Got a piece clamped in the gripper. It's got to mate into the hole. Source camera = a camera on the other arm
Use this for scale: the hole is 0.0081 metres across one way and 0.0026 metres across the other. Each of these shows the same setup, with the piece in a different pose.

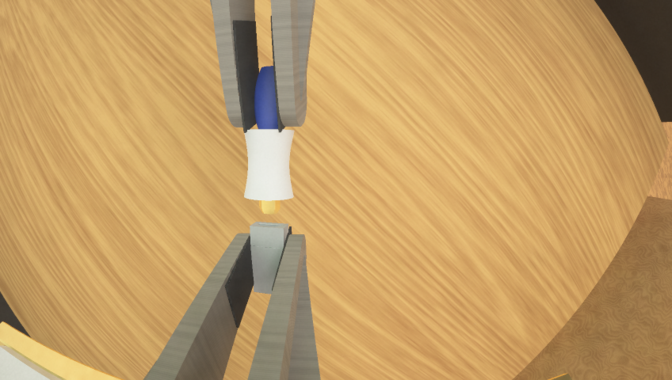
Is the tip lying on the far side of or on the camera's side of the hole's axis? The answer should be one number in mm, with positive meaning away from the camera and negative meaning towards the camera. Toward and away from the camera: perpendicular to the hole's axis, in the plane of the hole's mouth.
0.0
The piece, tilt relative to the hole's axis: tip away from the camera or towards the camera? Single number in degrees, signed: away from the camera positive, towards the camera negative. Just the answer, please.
0
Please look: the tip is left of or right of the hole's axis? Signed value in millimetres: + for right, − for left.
0.0
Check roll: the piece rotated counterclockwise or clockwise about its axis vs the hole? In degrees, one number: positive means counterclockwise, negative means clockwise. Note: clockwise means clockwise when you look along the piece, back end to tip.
0
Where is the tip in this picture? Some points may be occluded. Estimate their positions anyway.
(269, 213)
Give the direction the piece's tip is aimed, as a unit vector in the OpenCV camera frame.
[-0.03, 0.99, 0.15]

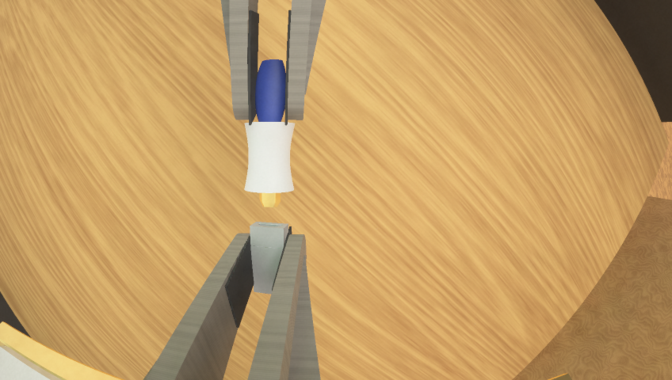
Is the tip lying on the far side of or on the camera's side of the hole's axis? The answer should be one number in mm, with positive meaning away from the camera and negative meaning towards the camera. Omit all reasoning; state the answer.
0.3
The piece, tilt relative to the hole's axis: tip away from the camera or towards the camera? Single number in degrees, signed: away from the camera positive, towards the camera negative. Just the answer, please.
0
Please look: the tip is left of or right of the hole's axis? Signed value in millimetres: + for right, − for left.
0.2
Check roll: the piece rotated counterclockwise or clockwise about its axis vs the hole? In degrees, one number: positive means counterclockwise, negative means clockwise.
0
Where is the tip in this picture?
(269, 206)
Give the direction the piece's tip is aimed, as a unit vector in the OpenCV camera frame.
[-0.03, 0.99, 0.15]

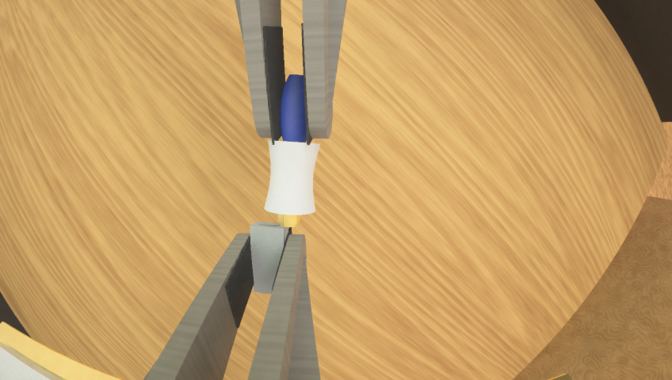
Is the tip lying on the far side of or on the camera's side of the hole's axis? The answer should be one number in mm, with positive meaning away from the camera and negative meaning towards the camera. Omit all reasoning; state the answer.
-3.1
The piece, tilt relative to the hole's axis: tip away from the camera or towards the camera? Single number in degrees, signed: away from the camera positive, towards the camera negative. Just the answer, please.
1
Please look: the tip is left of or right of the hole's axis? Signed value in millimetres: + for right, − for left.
6.4
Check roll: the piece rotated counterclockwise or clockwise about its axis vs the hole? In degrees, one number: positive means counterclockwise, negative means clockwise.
27
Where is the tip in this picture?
(289, 226)
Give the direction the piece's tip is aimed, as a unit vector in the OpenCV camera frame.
[-0.08, 0.98, 0.16]

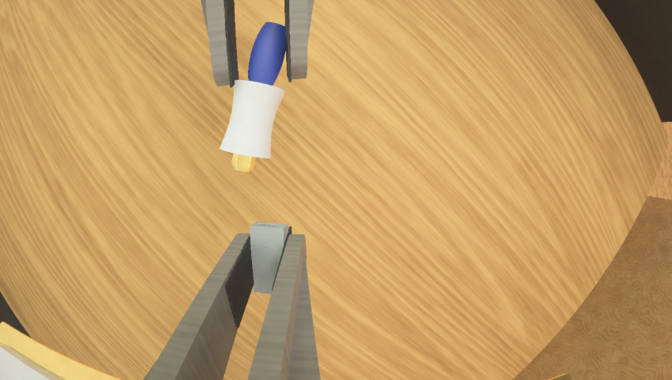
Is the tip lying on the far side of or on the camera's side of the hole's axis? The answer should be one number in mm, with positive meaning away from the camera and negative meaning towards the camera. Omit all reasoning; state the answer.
-1.5
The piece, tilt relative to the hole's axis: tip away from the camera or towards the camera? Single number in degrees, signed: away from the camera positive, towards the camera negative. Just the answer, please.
4
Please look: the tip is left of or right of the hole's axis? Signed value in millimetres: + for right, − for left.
-8.5
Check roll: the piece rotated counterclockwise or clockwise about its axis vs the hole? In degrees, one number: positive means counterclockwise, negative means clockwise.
28
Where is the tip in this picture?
(241, 170)
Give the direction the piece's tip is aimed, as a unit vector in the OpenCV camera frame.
[-0.22, 0.96, 0.15]

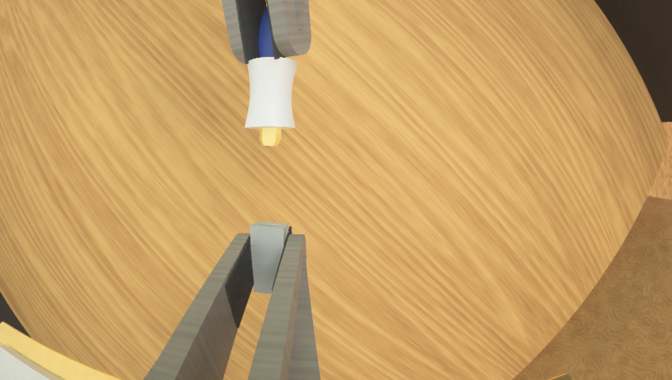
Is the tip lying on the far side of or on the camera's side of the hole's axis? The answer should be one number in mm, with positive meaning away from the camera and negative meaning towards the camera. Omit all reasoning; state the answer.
-0.1
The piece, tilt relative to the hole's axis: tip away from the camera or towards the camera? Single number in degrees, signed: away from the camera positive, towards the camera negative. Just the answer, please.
0
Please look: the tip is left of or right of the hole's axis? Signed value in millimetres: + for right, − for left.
0.2
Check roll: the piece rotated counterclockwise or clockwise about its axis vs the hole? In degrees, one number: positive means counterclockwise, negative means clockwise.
0
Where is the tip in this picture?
(269, 145)
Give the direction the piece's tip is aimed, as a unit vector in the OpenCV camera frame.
[-0.03, 0.99, 0.15]

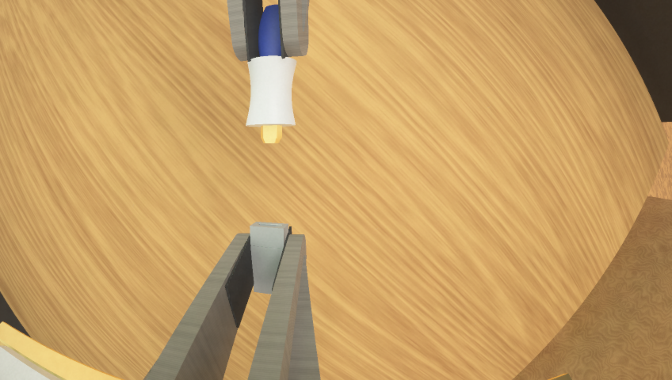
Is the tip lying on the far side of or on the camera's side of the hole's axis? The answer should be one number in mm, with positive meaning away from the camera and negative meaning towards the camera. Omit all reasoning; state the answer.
1.5
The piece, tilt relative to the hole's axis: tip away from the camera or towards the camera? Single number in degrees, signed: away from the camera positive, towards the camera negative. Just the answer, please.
0
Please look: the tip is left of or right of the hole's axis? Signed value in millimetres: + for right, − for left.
0.5
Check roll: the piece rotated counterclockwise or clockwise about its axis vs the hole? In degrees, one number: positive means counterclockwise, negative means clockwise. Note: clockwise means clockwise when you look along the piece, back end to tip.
0
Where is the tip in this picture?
(270, 143)
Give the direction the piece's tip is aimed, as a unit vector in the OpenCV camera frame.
[-0.01, 0.99, 0.15]

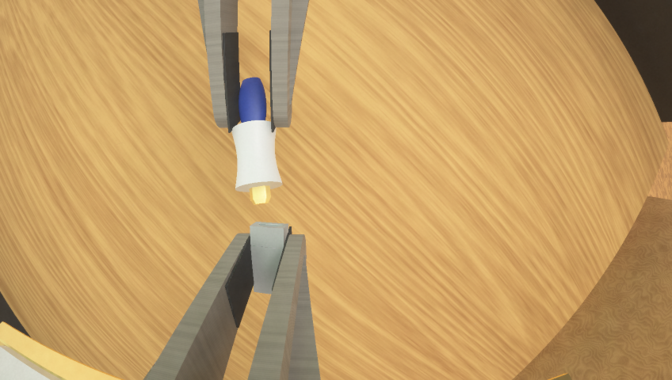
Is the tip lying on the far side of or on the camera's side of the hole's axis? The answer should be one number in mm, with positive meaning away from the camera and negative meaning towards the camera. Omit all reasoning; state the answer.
3.0
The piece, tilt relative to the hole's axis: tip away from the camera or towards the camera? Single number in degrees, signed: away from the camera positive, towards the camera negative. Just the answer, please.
-20
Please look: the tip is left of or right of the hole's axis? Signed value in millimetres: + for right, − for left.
-2.7
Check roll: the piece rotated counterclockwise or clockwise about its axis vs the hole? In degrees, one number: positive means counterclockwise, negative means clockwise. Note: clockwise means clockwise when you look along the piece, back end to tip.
9
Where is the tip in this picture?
(260, 203)
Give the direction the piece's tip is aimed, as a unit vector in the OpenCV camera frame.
[0.15, 0.98, -0.16]

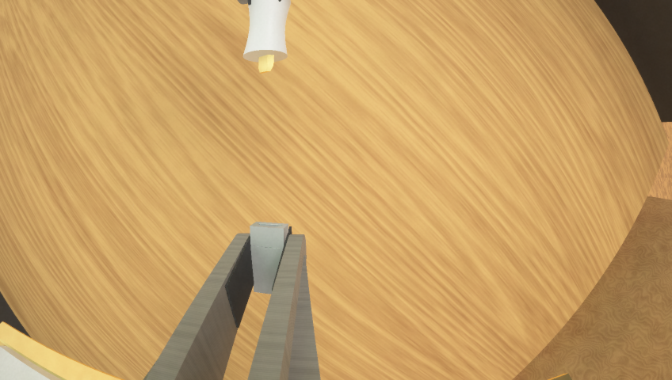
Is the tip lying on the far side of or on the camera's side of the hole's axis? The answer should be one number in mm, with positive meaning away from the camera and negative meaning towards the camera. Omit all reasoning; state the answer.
6.6
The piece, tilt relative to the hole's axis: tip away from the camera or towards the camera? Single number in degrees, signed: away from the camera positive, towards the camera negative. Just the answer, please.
0
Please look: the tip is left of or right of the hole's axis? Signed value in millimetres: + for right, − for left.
-2.3
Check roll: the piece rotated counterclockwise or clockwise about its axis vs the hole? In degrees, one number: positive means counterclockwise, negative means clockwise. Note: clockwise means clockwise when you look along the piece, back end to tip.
-28
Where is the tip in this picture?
(264, 72)
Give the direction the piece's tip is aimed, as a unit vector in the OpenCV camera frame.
[-0.03, 0.99, 0.15]
